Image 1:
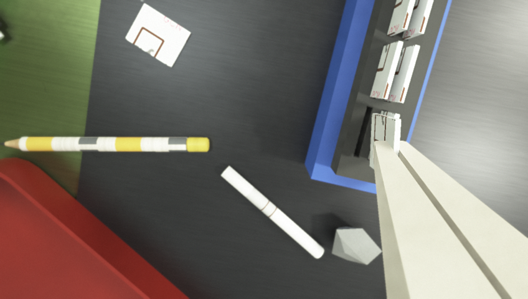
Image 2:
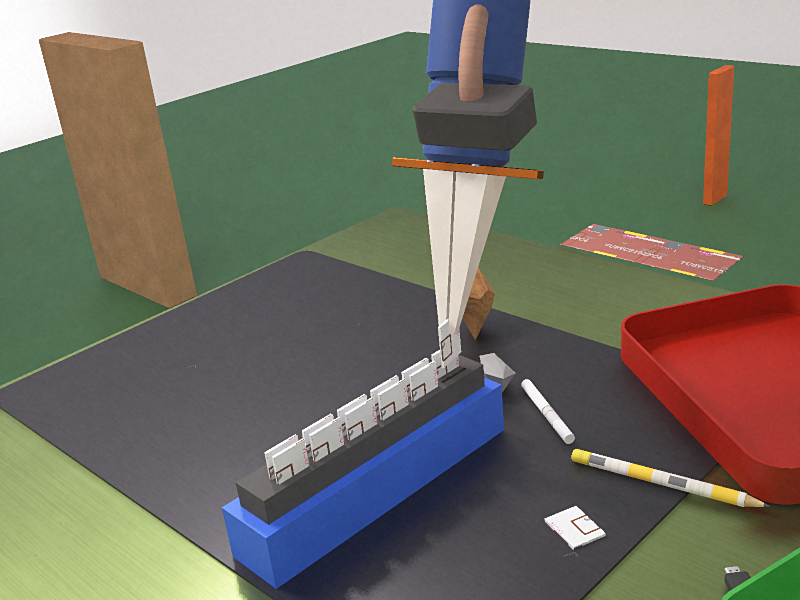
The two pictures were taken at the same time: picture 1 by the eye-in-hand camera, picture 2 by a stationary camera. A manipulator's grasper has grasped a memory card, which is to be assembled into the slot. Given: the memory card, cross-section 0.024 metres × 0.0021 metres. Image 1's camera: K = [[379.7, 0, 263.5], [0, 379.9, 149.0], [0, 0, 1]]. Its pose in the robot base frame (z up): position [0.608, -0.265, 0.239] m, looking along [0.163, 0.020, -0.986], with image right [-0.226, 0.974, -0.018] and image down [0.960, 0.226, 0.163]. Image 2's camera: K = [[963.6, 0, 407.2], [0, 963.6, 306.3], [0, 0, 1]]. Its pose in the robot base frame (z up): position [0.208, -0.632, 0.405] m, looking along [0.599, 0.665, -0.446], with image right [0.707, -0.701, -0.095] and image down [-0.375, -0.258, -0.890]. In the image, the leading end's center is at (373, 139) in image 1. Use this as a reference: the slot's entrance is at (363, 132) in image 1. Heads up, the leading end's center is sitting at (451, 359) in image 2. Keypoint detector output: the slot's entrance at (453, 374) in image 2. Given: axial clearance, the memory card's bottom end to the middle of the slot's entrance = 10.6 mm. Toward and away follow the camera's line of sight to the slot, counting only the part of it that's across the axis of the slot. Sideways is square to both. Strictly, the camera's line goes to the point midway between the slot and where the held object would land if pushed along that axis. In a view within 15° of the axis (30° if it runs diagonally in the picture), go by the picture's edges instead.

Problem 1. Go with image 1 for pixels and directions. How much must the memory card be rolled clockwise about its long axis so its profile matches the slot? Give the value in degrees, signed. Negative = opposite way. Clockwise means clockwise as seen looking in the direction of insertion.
13

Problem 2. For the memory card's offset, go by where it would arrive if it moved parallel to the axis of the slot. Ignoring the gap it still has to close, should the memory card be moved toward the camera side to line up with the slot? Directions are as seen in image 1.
Yes

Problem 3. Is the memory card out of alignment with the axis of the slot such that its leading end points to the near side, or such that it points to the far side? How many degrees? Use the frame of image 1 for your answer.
0°
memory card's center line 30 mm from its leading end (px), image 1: (394, 151)
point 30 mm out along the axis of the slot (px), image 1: (381, 141)
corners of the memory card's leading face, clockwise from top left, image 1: (371, 113), (376, 113), (374, 165), (369, 165)
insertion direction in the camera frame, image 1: [0.02, -0.16, 0.99]
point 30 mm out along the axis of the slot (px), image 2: (450, 337)
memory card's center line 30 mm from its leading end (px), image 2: (448, 322)
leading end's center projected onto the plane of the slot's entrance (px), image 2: (452, 372)
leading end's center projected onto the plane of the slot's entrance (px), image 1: (367, 136)
